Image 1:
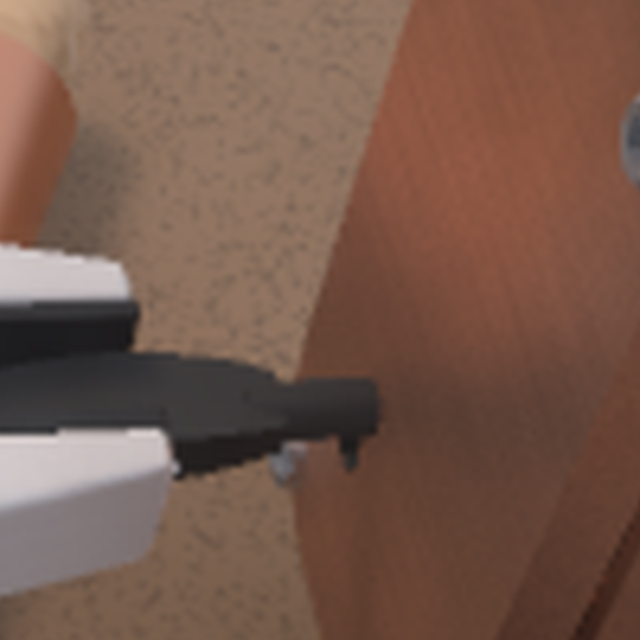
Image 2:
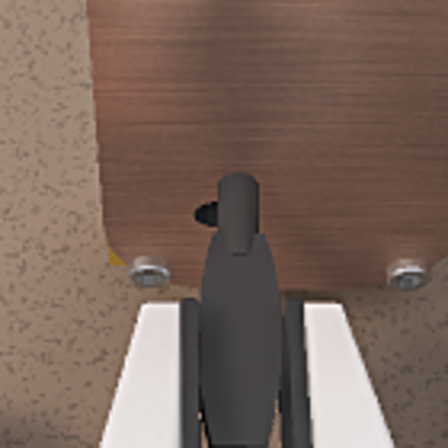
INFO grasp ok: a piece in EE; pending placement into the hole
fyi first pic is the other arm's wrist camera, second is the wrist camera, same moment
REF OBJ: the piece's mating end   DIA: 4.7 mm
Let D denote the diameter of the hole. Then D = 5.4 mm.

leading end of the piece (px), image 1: (371, 407)
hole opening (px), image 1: (349, 439)
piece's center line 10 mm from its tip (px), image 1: (245, 412)
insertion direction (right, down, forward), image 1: [0.99, -0.05, 0.15]
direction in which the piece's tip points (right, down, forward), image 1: [0.99, -0.05, 0.11]
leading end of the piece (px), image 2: (238, 184)
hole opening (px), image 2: (216, 214)
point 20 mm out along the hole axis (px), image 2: (218, 365)
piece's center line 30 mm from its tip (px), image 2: (238, 430)
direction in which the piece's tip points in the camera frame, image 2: [0.03, -0.89, 0.45]
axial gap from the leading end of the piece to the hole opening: 0 mm
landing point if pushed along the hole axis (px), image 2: (238, 182)
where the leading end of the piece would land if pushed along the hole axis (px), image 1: (374, 406)

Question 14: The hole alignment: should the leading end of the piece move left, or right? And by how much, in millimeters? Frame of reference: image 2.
left, 3 mm

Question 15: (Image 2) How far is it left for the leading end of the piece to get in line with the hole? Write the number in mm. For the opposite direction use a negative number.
3

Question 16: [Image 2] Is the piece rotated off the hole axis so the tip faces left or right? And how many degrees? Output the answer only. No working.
right, 1°

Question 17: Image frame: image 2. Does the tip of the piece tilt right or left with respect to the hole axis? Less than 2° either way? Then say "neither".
neither

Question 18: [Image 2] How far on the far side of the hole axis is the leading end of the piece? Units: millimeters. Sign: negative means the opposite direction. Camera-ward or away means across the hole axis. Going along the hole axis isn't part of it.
-6
